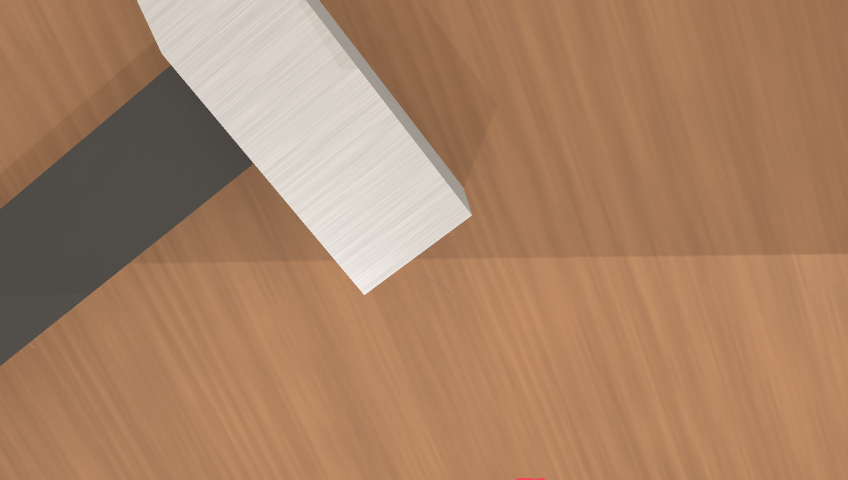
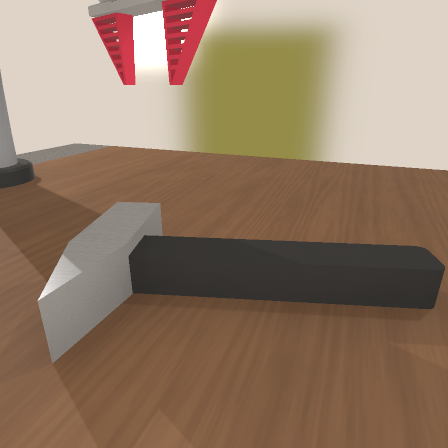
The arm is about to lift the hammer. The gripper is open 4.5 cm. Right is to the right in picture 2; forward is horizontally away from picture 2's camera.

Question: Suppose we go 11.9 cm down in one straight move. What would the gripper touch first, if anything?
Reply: The table
